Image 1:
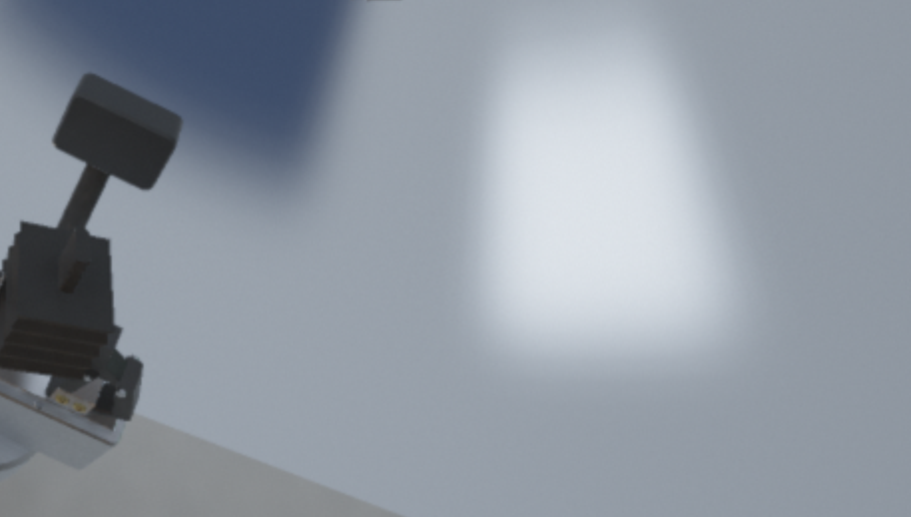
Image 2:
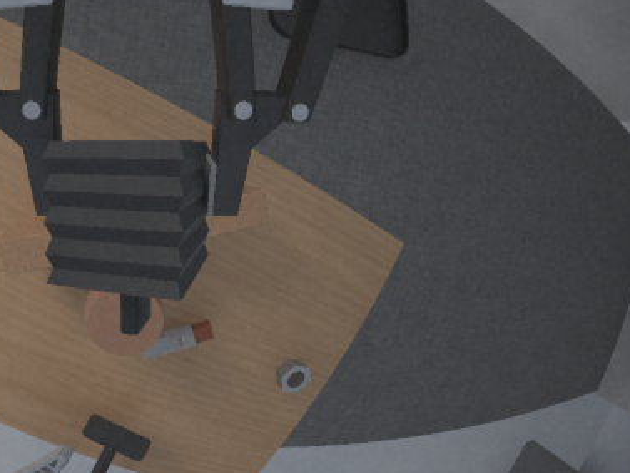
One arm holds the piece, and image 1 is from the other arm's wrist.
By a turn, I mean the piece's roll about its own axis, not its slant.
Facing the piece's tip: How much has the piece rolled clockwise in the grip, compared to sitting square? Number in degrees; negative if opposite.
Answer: -18
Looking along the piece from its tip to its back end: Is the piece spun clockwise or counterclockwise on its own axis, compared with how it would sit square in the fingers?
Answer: counterclockwise
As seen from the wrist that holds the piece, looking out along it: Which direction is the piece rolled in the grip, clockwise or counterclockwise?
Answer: clockwise
